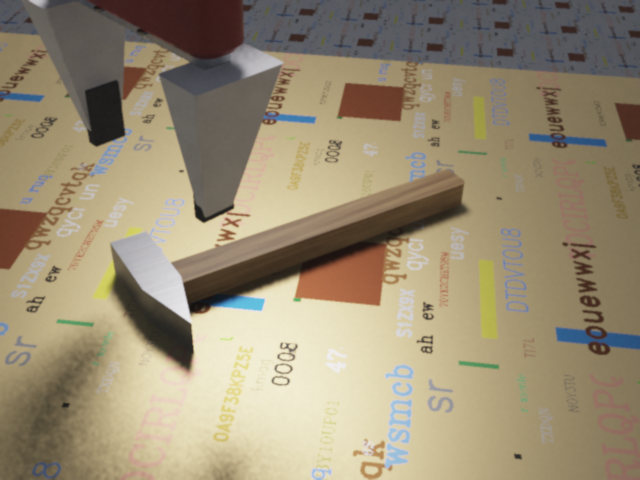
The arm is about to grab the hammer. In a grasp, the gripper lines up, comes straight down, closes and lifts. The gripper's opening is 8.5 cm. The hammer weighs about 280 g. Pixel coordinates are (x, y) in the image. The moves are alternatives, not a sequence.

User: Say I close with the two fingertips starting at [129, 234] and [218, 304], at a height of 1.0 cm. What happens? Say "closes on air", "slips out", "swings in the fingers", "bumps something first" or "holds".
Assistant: holds

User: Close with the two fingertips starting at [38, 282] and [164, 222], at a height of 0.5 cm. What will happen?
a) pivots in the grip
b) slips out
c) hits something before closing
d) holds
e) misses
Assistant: e

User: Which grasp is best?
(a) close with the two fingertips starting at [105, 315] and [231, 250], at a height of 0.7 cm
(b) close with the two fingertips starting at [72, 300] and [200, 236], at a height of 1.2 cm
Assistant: (b)
